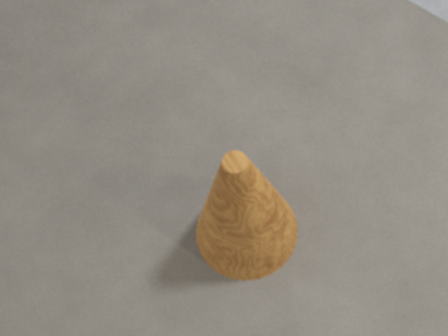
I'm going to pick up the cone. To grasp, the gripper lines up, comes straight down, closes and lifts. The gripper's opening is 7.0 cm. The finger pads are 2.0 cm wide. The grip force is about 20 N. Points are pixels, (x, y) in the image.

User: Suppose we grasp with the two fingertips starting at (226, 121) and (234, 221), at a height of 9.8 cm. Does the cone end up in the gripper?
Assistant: Yes
